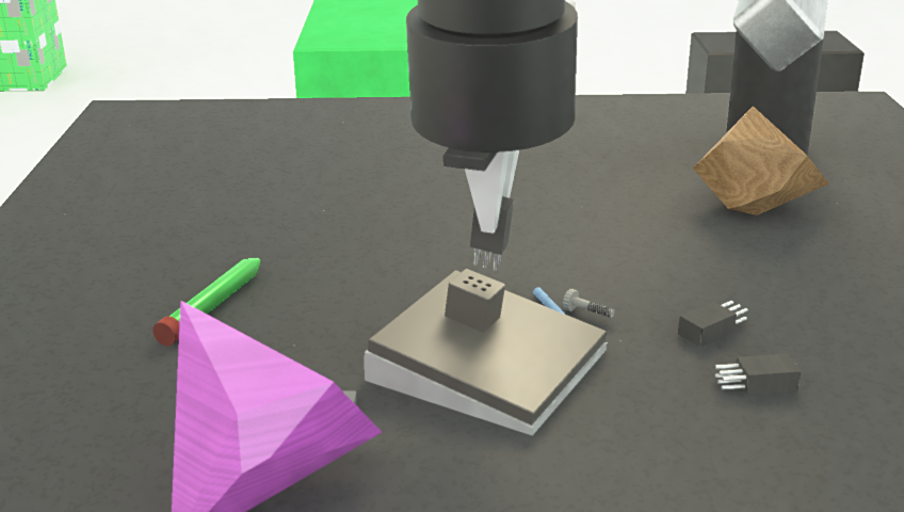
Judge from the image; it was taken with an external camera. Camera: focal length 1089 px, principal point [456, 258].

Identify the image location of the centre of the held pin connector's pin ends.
[486, 264]
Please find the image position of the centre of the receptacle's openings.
[477, 283]
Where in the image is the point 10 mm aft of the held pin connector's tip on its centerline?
[488, 247]
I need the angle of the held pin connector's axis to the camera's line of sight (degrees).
55.6°
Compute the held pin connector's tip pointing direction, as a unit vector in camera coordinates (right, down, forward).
[-0.09, 0.82, 0.56]
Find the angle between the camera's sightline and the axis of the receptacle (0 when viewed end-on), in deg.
58.2°
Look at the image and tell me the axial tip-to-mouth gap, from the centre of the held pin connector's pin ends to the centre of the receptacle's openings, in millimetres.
9.1 mm
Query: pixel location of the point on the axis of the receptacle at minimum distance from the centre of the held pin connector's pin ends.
[479, 267]
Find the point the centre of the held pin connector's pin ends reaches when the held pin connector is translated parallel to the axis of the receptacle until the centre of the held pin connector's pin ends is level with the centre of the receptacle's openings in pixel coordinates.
[484, 279]
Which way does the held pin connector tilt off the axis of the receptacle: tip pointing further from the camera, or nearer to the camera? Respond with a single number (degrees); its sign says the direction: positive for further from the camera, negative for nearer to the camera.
3.6
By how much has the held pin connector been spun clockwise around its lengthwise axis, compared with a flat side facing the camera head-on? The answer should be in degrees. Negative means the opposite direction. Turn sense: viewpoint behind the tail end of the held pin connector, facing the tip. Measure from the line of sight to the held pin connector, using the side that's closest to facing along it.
13.5
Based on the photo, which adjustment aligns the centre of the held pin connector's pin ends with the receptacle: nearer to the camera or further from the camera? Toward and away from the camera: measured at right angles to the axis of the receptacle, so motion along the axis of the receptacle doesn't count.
Nearer
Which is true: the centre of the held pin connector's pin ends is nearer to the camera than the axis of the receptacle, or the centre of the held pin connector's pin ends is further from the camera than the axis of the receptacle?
Further
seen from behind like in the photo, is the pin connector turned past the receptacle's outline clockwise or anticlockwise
anticlockwise
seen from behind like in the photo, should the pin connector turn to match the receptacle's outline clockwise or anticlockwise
clockwise
